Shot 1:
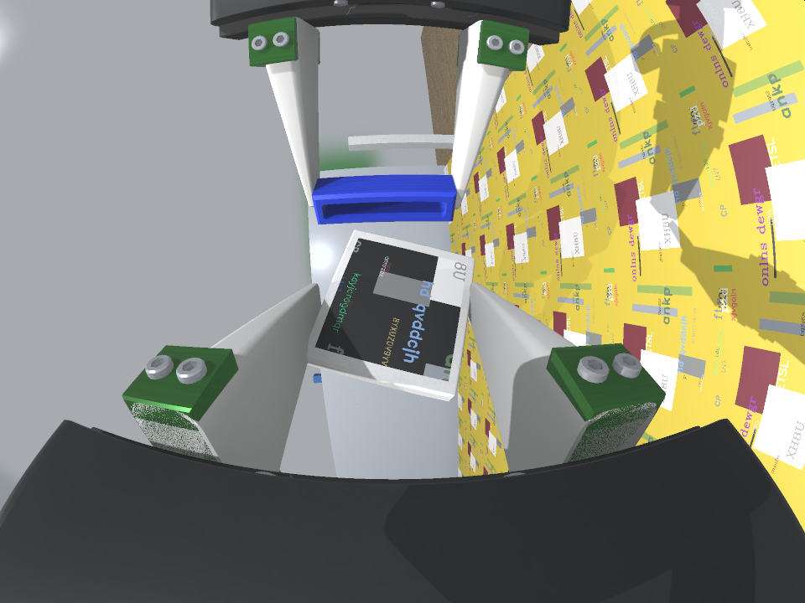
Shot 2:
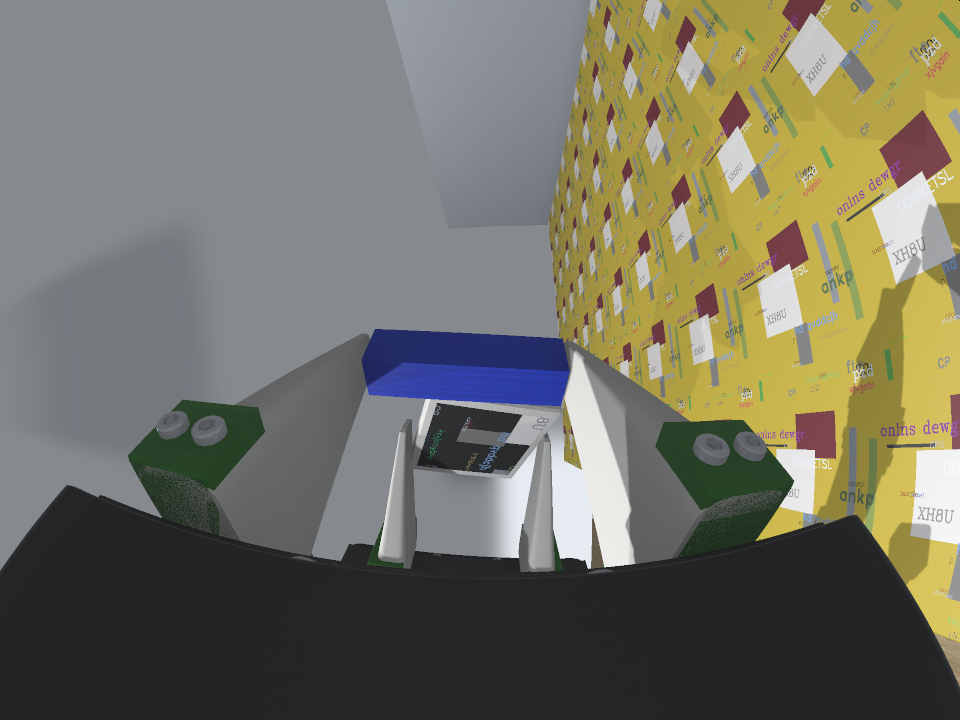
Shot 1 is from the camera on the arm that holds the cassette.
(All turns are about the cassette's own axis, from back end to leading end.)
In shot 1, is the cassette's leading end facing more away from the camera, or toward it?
Away
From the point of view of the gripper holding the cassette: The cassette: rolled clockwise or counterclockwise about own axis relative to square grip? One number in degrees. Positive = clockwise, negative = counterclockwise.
+5.4
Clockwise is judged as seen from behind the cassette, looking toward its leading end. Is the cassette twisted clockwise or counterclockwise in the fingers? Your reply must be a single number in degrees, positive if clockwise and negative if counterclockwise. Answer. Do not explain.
+5.4
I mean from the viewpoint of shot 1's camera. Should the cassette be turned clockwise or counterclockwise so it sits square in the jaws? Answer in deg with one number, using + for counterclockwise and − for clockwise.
+5.4
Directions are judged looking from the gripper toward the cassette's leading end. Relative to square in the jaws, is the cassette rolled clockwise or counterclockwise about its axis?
Clockwise
